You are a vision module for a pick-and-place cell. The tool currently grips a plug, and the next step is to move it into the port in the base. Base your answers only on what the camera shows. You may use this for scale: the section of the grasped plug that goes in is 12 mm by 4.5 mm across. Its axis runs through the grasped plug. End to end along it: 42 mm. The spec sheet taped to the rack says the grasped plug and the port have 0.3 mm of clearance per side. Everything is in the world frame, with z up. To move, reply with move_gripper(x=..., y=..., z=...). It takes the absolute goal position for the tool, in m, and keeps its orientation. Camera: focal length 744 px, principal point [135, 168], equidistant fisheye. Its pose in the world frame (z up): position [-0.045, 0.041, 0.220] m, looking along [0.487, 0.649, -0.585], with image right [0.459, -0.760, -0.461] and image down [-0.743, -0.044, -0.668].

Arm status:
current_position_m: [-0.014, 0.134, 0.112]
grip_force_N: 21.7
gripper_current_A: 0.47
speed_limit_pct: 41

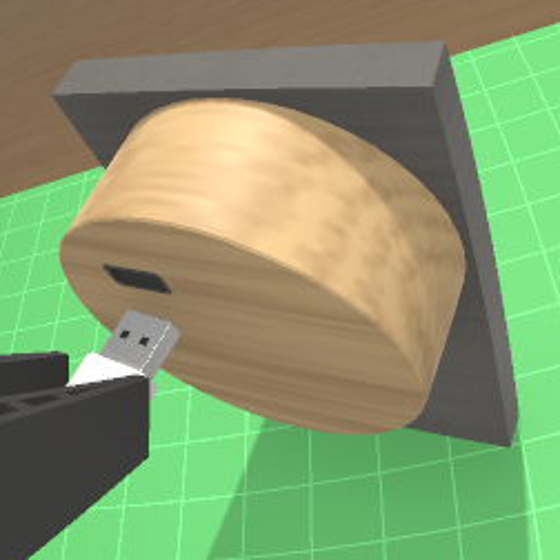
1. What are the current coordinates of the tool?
[-0.014, 0.134, 0.112]
